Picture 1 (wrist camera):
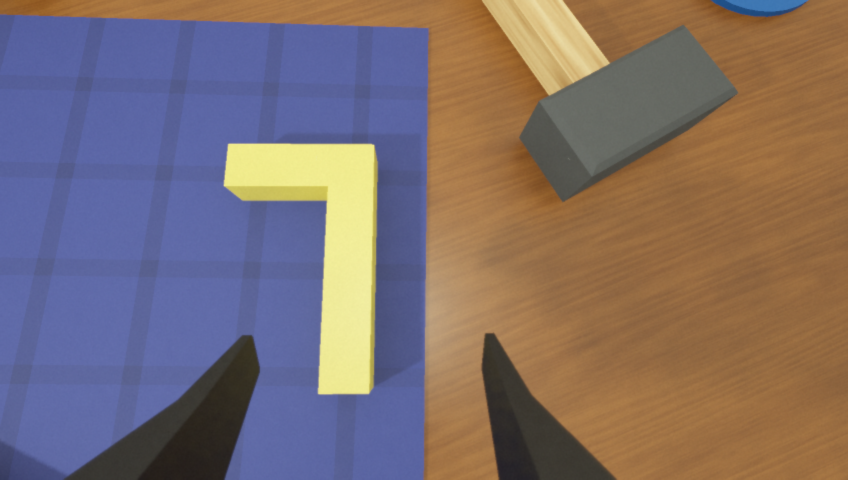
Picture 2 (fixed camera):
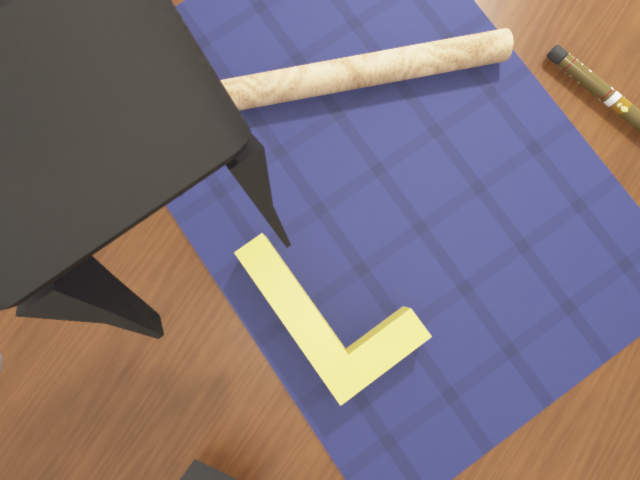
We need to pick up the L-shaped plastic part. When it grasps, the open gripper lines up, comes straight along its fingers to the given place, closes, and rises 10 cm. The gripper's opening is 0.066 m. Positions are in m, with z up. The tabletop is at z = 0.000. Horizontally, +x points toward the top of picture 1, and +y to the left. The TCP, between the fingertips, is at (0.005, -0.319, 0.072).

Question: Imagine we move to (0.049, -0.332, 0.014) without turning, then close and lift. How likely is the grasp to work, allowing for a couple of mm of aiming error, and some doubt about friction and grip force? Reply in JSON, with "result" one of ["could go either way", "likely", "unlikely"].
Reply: {"result": "unlikely"}

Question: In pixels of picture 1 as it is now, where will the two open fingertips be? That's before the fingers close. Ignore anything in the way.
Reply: (339, 244) and (485, 243)

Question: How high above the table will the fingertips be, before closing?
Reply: 0.014 m

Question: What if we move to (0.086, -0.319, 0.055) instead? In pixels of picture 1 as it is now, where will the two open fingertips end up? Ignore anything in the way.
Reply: (292, 124) and (468, 126)

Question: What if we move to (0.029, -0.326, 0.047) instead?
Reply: (307, 278) and (488, 277)

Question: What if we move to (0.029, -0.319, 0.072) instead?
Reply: (263, 268) and (480, 267)

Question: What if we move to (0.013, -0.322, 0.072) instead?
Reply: (269, 324) and (492, 322)

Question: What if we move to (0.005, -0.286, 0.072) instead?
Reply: (137, 352) and (368, 350)
